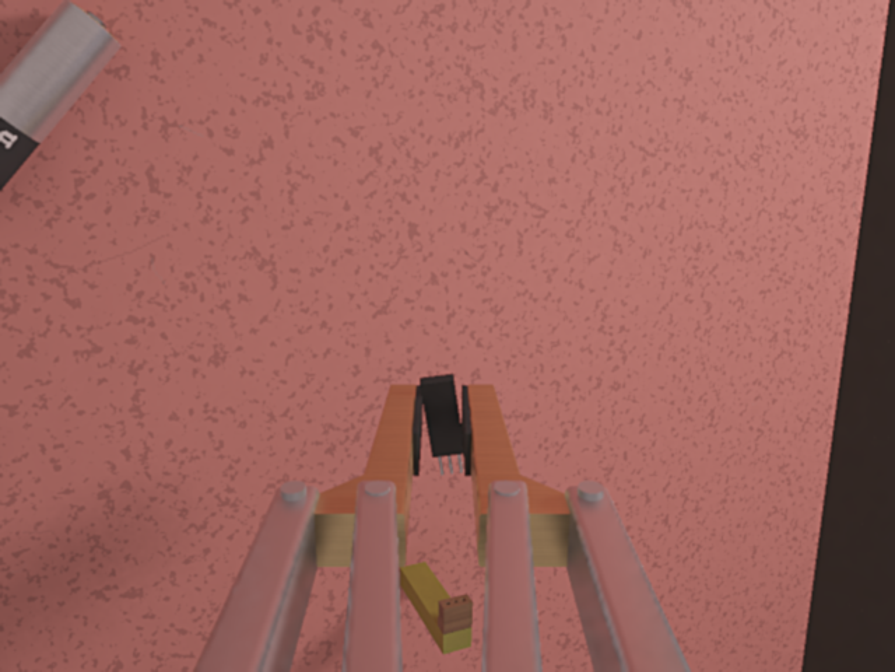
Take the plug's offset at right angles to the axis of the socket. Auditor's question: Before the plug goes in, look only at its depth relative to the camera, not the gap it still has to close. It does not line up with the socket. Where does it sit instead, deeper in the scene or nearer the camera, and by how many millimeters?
Nearer the camera, 11 mm

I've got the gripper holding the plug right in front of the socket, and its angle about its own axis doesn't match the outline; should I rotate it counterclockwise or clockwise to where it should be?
Rotate it 24° counterclockwise.

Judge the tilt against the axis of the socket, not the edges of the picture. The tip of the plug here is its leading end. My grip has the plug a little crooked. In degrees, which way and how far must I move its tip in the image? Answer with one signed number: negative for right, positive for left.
9°

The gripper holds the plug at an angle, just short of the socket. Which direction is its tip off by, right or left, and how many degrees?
Right, 9 degrees

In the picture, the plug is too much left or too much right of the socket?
Too much left

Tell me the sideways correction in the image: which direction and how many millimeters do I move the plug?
Right, 2 mm

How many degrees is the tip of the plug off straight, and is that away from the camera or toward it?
11°, away from the camera

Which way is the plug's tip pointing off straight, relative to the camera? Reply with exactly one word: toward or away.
away

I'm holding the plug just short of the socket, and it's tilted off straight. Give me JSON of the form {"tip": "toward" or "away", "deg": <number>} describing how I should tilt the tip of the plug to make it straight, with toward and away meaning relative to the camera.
{"tip": "toward", "deg": 11}
